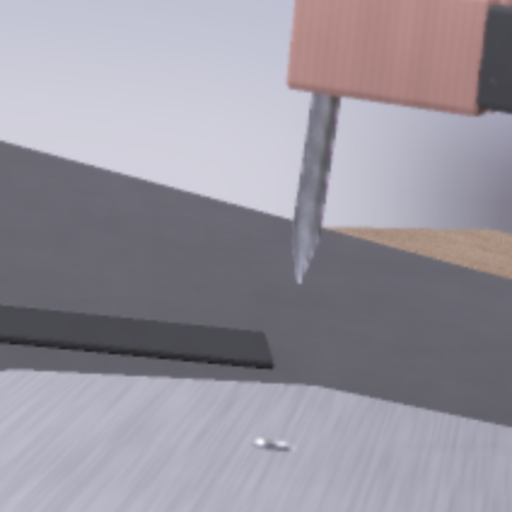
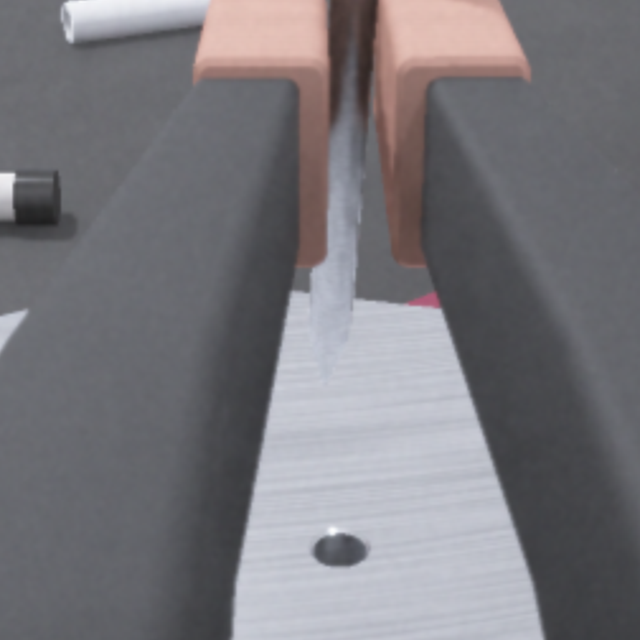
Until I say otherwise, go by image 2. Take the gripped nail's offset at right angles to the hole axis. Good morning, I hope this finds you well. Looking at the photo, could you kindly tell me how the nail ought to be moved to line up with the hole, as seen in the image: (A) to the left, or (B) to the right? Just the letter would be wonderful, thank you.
B
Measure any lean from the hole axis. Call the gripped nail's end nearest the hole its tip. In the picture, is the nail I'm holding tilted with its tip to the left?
Yes
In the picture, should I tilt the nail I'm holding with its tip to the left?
No
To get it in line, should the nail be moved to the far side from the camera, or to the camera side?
To the far side from the camera, 1.8 mm.
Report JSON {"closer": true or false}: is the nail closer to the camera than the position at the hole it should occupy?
{"closer": true}
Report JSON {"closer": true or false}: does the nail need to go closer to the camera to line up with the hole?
{"closer": false}
